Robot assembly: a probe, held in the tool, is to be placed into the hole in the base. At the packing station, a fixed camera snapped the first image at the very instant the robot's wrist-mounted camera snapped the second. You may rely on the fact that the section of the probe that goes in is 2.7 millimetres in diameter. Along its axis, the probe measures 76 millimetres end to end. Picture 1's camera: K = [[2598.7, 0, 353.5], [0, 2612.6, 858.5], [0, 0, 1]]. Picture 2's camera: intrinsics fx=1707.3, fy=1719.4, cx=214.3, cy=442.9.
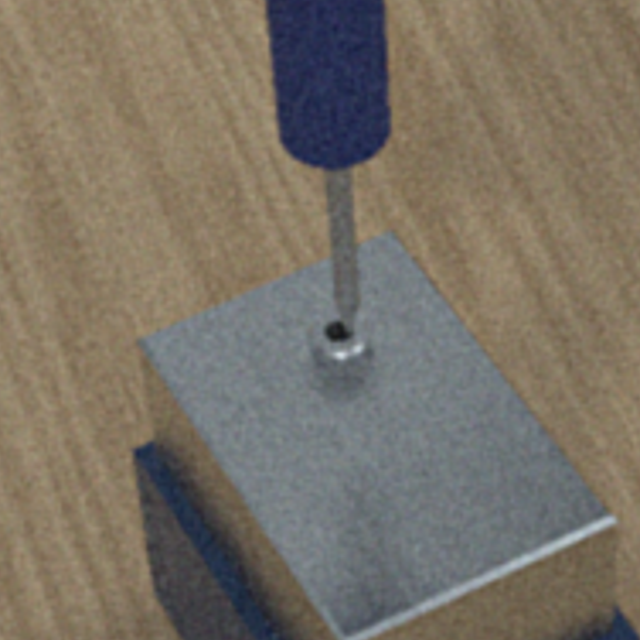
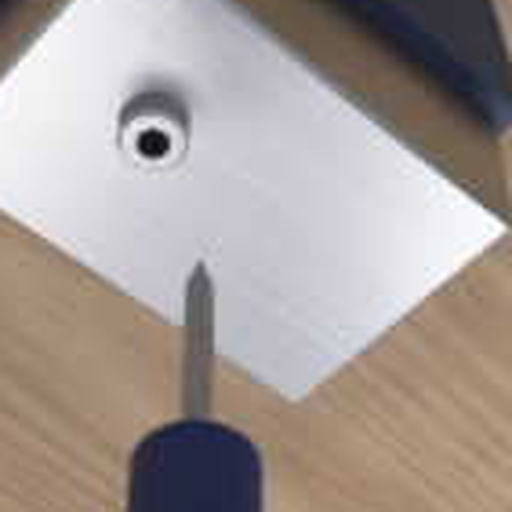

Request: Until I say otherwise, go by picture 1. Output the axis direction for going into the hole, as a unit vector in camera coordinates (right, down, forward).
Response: [0.05, 0.53, 0.85]
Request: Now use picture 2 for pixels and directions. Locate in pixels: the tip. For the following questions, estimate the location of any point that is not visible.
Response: (200, 261)
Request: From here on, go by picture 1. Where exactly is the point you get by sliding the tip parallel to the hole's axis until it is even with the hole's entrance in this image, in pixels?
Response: (354, 387)
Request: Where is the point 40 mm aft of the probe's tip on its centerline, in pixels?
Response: (326, 23)
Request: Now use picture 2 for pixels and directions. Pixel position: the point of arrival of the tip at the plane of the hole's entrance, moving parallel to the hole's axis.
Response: (201, 206)
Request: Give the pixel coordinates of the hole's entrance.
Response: (153, 143)
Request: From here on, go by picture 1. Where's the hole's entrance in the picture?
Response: (339, 331)
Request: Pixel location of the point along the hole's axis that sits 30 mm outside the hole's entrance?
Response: (320, 118)
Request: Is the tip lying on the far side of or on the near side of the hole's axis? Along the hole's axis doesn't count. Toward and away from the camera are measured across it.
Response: Near side
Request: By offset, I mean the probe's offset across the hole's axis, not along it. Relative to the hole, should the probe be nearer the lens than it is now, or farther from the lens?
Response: Farther
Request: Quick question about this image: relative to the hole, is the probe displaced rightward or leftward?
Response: It's displaced rightward.
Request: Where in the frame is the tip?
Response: (349, 331)
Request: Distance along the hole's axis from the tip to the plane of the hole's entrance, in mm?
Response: 9 mm
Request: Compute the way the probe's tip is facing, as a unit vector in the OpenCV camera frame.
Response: [0.05, 0.53, 0.85]
